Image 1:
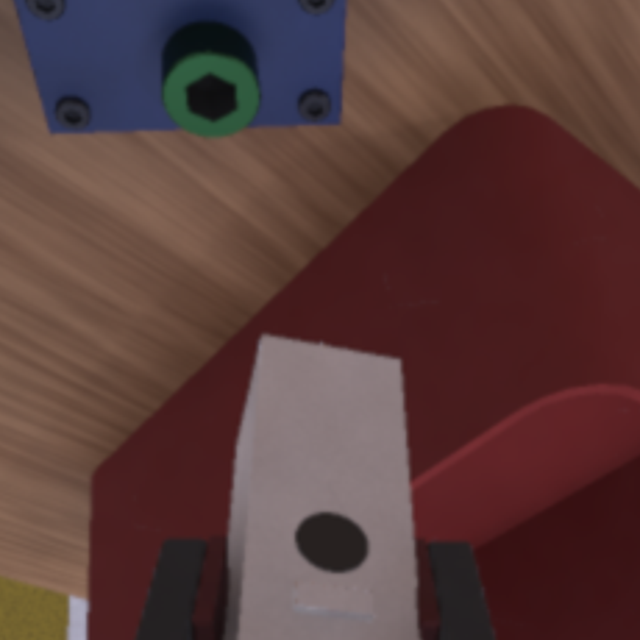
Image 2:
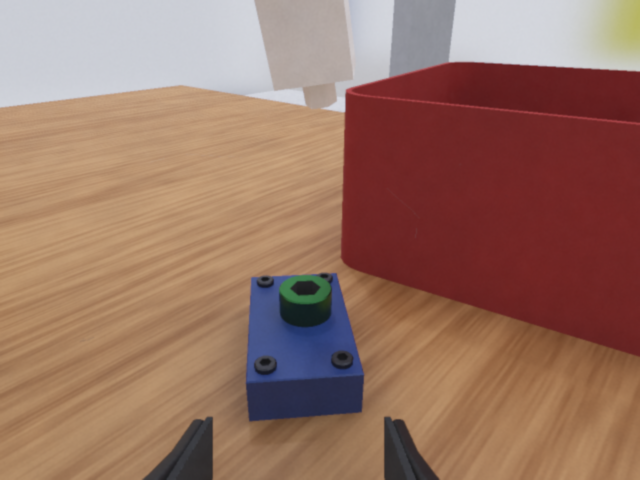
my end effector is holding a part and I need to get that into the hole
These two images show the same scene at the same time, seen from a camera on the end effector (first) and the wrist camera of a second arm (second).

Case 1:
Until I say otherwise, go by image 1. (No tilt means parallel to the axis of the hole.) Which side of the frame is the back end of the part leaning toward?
Left

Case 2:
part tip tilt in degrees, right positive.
6.0

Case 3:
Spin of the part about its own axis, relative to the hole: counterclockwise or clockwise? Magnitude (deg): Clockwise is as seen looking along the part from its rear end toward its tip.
11.9 degrees clockwise

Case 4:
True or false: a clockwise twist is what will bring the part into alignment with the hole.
False

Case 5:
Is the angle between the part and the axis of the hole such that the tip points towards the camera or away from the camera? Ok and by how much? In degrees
10.8 degrees away

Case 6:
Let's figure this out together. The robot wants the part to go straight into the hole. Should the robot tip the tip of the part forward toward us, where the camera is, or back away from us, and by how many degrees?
Forward toward us, 10.8 degrees.

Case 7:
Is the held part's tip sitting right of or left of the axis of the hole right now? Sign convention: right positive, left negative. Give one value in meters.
0.0129

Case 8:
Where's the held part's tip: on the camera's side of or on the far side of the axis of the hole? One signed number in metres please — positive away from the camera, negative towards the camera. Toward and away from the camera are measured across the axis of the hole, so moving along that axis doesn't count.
0.0069

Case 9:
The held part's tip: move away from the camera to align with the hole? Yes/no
no

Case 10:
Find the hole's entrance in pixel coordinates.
(211,98)

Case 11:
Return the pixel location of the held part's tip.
(315,366)

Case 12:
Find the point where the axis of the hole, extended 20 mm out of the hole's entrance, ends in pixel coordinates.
(216,174)

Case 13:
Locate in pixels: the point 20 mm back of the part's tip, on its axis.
(314,460)

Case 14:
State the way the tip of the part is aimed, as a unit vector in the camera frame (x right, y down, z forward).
[-0.02, -0.74, 0.67]

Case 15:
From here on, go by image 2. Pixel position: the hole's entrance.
(305,287)

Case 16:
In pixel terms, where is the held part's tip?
(321,103)

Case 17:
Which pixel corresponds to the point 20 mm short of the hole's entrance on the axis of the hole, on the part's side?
(304,233)

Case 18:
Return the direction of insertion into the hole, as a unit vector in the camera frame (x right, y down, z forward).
[0.00, 0.90, 0.44]

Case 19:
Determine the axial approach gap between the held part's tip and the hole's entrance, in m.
0.0570

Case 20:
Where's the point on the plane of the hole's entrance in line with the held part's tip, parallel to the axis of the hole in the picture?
(320,267)

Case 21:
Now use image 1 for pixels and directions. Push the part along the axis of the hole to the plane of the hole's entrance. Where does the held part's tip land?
(285,126)
